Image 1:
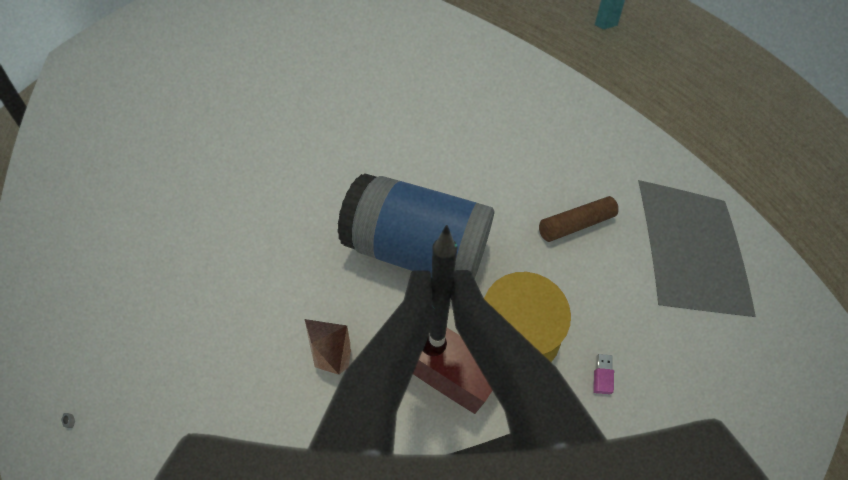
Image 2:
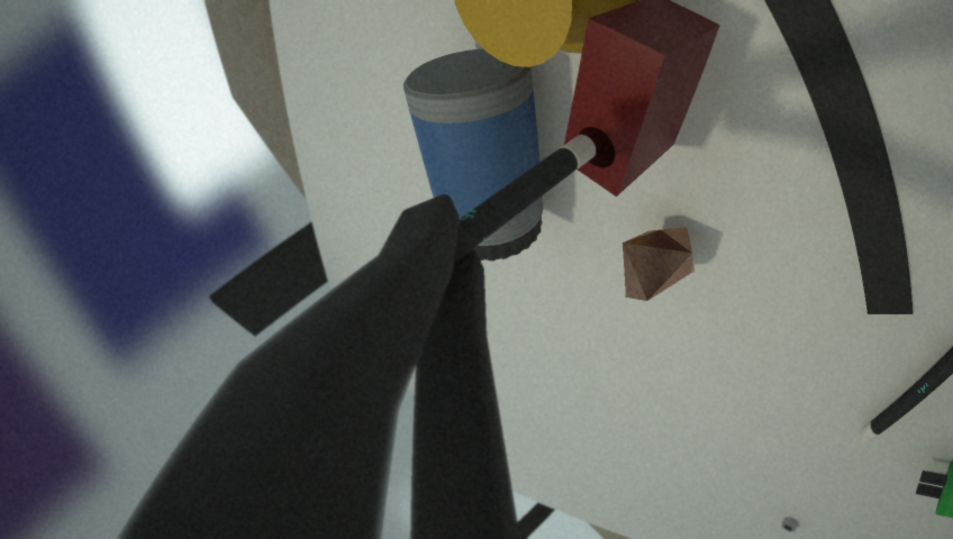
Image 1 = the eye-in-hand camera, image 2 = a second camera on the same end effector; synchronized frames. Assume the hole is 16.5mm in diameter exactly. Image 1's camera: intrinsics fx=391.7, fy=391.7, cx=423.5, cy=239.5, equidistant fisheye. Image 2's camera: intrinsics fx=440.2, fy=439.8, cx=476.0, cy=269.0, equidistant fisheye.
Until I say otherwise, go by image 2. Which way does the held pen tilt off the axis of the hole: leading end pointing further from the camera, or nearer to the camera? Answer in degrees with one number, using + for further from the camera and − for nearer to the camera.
-0.1
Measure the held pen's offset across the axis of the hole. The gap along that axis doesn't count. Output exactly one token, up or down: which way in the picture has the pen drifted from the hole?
up
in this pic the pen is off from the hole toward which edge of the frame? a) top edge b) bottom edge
a
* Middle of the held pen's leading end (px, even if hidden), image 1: (437, 339)
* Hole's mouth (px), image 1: (433, 343)
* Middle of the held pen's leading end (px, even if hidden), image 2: (586, 145)
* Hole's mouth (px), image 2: (596, 147)
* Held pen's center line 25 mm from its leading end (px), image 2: (541, 178)
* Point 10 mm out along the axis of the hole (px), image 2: (579, 159)
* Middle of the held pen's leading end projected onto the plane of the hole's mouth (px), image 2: (591, 142)
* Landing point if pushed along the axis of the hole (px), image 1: (437, 341)
